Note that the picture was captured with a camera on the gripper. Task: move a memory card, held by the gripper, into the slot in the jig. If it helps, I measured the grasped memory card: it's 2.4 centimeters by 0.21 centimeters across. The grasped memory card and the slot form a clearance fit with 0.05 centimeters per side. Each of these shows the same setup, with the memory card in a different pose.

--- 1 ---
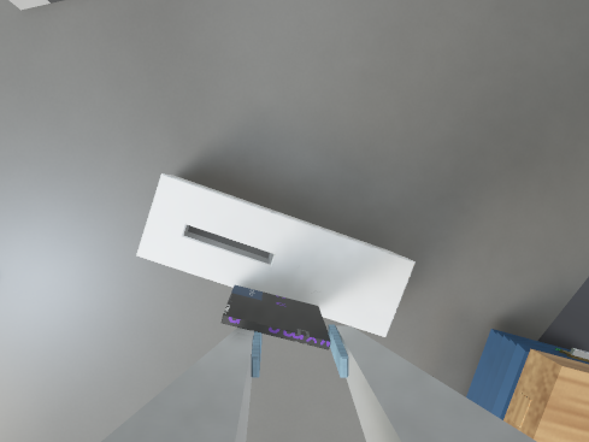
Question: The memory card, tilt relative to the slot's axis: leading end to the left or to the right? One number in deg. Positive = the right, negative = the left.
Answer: 4
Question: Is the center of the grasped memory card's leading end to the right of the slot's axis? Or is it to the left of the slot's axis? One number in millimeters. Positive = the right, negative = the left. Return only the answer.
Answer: 12.7
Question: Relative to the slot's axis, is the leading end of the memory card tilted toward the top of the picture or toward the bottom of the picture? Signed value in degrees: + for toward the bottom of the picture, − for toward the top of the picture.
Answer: 0
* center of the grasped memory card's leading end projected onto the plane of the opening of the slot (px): [275, 298]
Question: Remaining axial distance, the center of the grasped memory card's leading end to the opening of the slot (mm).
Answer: Unclear when looking along the axis: roughly 0 to 8 mm. A look from the side would settle it.

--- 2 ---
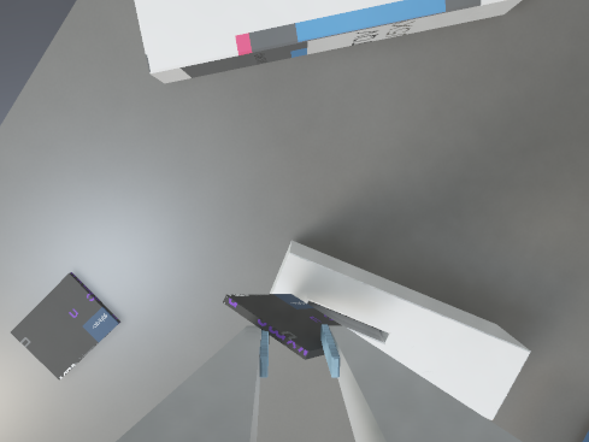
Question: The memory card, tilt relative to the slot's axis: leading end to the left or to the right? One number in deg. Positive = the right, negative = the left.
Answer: 23
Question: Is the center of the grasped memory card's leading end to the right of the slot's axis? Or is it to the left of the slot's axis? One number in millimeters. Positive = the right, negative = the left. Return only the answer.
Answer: -5.8
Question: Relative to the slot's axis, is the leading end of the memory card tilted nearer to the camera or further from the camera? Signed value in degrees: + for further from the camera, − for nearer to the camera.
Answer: 19
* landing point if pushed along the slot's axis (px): [323, 311]
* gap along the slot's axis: 7.1 mm

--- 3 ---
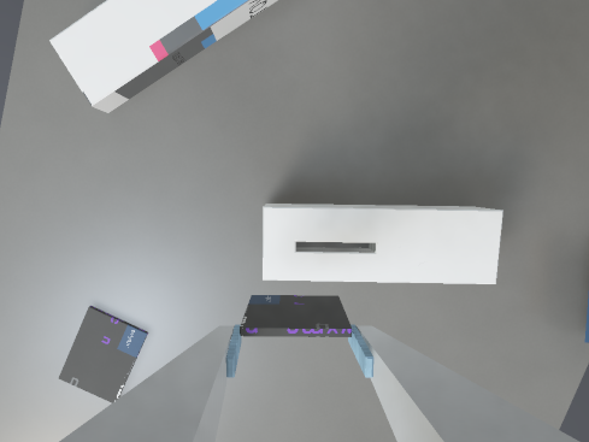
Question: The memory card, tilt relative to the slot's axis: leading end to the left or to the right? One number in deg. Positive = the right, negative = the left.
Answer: 1
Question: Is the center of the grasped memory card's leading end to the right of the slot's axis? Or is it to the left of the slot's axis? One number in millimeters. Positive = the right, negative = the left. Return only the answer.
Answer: -13.2
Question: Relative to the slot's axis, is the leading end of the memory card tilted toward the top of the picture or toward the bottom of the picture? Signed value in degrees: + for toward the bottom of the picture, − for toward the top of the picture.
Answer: 0
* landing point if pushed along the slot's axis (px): [293, 283]
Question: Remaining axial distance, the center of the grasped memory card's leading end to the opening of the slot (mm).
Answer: Unclear when looking along the axis: roughly 12 to 29 mm. A look from the side would settle it.

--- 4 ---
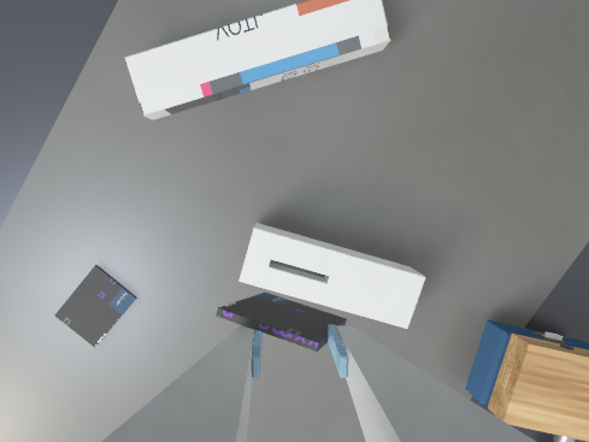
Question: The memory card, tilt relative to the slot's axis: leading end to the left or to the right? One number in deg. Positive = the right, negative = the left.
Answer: 18
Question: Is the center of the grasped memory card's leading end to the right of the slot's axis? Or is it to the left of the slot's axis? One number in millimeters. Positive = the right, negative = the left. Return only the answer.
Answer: -2.1
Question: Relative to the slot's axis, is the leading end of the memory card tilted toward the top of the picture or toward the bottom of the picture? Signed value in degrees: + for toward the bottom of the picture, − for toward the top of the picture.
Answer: 6
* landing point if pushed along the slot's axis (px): [294, 267]
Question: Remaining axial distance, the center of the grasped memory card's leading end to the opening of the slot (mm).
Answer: Unclear when looking along the axis: roughly 57 to 79 mm. A look from the side would settle it.

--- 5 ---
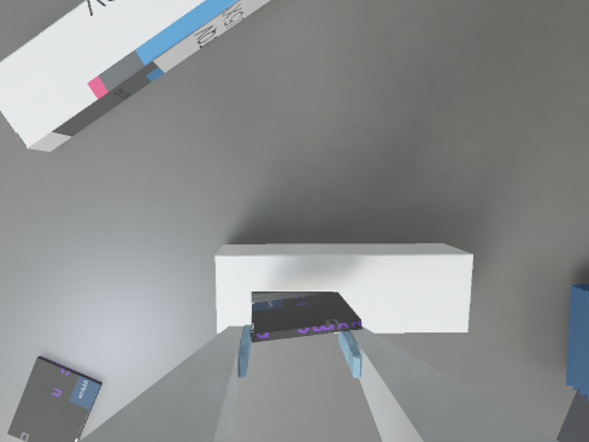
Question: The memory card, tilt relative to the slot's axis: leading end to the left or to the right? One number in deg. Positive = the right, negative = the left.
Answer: -2
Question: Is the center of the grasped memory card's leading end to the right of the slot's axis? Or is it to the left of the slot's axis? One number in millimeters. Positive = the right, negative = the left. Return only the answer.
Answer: 0.0
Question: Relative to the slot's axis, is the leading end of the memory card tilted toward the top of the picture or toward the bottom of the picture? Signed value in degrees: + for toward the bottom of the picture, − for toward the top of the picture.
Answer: 2
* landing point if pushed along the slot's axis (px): [294, 295]
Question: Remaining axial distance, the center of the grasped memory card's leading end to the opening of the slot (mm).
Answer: Unclear when looking along the axis: roughly 0 to 13 mm. A look from the side would settle it.
